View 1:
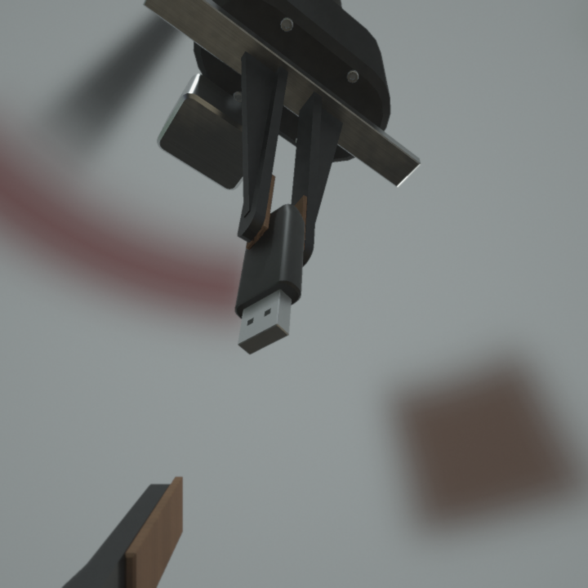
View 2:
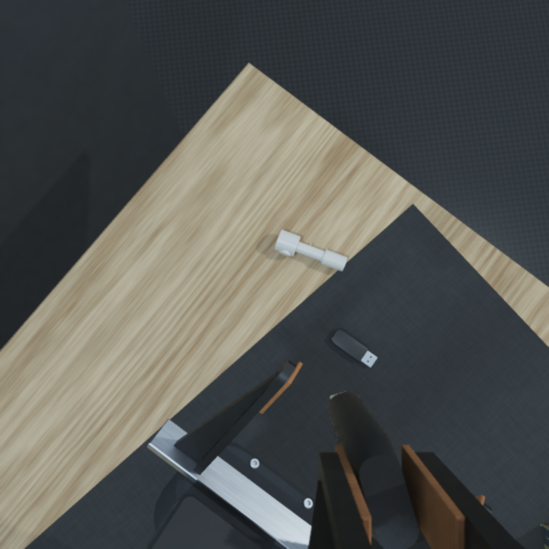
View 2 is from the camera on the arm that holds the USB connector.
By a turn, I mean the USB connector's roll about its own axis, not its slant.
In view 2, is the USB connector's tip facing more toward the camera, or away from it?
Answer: Away
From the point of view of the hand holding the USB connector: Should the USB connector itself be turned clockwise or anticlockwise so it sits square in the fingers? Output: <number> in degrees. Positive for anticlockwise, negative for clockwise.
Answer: -16
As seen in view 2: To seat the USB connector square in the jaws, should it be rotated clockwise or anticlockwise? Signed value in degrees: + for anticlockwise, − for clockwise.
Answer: -16
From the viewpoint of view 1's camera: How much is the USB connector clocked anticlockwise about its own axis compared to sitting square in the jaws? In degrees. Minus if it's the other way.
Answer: -16
